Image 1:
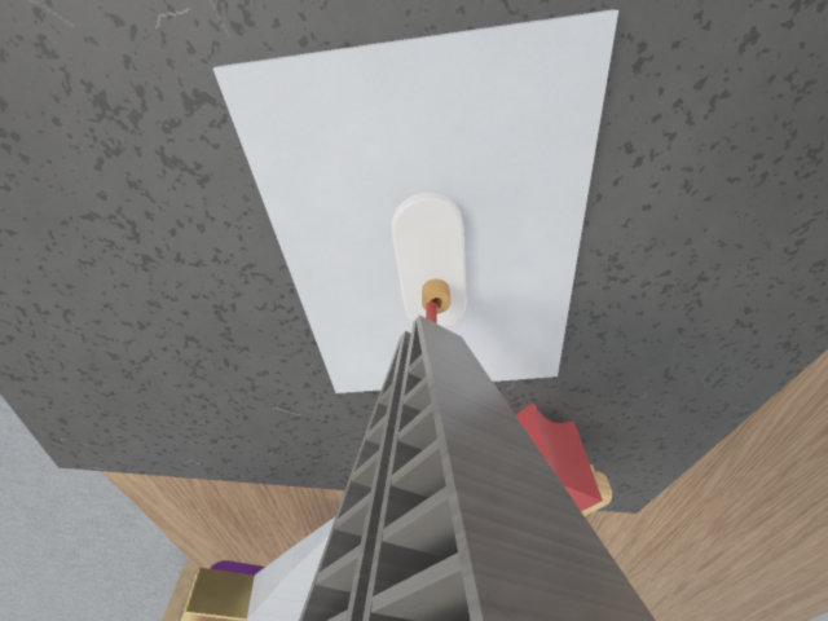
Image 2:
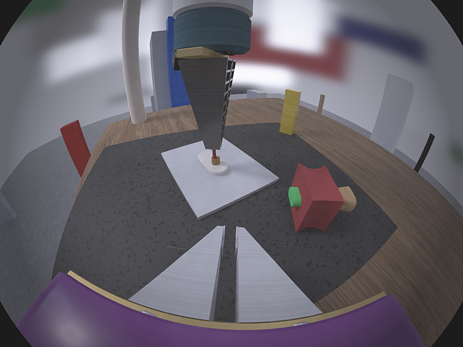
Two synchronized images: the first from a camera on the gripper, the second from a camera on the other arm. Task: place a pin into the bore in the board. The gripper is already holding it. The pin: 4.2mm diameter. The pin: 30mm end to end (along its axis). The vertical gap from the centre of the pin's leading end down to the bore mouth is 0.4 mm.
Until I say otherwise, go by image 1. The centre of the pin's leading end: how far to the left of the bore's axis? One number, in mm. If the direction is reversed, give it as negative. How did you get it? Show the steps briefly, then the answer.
Tip at (431, 305), bore at (436, 303)
Gap along the axis ≈ 0.4 mm
Pushed straight in, it lands at (431, 305)
Its miss has a component of 5.3 px to the left
Scale that way ≈ 2.8 px/mm
Offset = 5.3 / 2.8 = 1.9 mm
Answer: 1.9
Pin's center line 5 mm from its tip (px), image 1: (431, 315)
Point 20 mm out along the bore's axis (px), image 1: (439, 342)
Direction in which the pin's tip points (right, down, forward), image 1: [0.03, -0.65, 0.76]
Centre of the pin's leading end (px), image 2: (214, 158)
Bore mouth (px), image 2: (215, 157)
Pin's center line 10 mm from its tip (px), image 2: (214, 151)
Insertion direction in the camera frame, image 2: [-0.02, 0.79, 0.61]
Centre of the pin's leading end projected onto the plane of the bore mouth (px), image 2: (214, 158)
